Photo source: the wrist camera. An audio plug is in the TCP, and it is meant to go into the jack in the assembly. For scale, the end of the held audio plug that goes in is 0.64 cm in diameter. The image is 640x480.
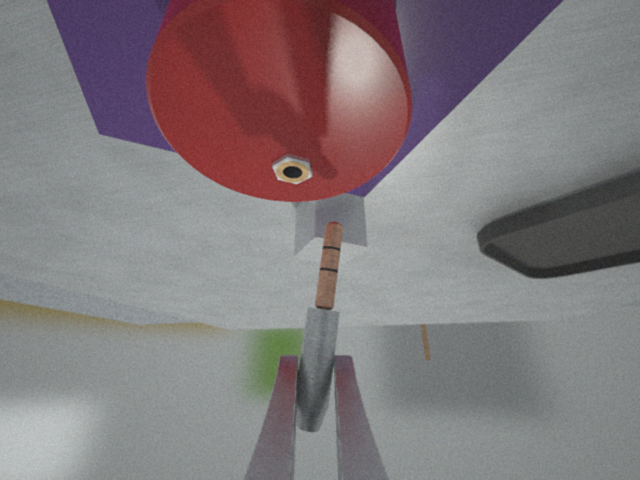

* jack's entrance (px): (292, 172)
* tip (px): (334, 223)
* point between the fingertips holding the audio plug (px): (316, 357)
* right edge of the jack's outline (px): (302, 172)
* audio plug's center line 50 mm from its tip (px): (315, 374)
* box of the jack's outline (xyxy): [282, 165, 302, 178]
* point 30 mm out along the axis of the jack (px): (288, 256)
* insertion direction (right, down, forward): [0.00, -0.91, 0.41]
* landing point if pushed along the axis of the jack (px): (334, 193)
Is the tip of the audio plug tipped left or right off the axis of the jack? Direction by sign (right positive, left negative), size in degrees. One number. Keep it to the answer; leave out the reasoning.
7.6
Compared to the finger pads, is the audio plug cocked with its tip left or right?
right
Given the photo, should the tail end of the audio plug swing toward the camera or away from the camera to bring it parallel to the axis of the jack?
toward
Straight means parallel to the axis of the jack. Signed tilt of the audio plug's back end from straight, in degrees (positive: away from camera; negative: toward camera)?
+10.6°
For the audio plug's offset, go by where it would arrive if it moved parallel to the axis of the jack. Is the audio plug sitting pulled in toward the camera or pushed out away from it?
Pushed out away from the camera, 12.3 mm.
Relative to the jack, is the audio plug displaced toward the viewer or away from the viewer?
Away from the viewer
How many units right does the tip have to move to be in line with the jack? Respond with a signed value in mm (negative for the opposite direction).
-14.6
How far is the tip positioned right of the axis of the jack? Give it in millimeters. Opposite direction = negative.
14.6
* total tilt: 13.0°
